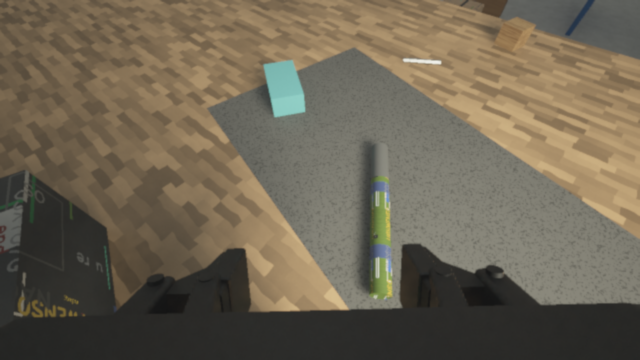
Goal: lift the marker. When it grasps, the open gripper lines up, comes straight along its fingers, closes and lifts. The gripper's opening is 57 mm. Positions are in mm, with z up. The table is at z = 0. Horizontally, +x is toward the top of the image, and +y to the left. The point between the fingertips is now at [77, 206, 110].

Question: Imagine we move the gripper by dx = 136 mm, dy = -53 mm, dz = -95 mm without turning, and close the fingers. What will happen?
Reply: It's held firmly, and lifts cleanly.

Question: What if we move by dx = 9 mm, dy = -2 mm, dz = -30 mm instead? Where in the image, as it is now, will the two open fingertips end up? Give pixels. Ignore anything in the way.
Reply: [269, 277] and [387, 274]

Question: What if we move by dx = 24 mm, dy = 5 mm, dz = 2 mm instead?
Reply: [244, 218] and [380, 214]

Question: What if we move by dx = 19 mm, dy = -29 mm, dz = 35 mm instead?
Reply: [324, 182] and [507, 177]

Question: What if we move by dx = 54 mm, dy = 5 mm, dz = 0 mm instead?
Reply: [255, 165] and [371, 162]
